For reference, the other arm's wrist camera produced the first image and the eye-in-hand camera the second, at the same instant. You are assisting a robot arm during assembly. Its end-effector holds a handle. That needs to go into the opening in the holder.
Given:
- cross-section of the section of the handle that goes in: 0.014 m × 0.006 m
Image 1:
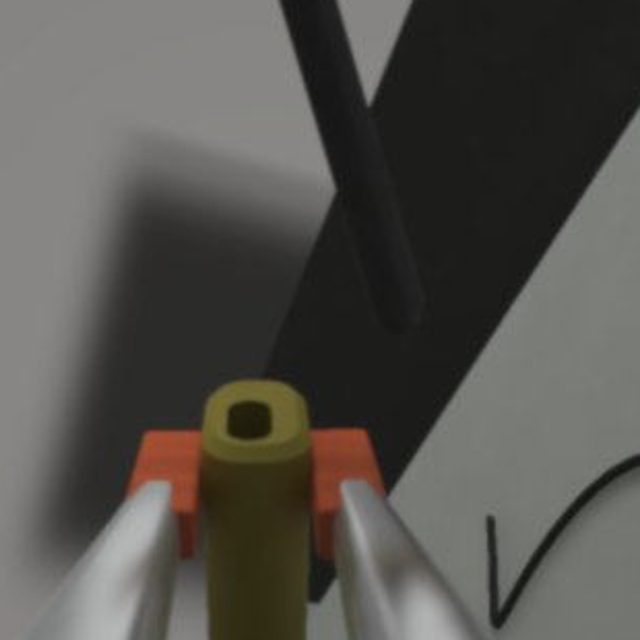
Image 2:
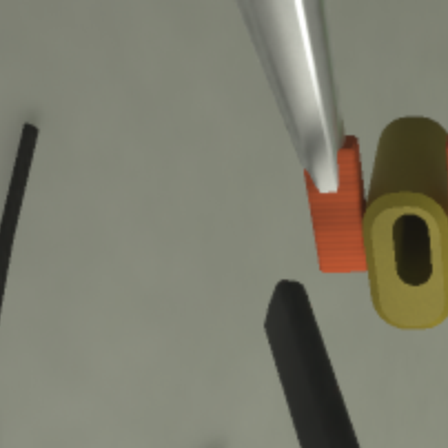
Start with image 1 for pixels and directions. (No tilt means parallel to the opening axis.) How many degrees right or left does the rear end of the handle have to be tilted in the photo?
19° right.
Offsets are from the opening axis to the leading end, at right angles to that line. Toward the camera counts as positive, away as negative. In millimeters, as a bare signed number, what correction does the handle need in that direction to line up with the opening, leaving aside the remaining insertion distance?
4.3
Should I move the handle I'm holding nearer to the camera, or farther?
I should move it nearer.
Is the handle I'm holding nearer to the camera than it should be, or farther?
It's farther than it should be.
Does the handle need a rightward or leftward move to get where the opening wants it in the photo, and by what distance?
Leftward, 26.3 mm
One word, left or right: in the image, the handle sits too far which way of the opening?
right
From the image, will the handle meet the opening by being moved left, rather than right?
Yes
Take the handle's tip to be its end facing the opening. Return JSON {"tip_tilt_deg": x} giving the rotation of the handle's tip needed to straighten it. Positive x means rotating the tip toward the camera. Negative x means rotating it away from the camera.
{"tip_tilt_deg": -12}
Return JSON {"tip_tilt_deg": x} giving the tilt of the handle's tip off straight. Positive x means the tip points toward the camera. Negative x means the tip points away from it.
{"tip_tilt_deg": 12}
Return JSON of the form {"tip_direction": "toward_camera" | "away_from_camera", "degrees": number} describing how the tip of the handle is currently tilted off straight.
{"tip_direction": "toward_camera", "degrees": 12}
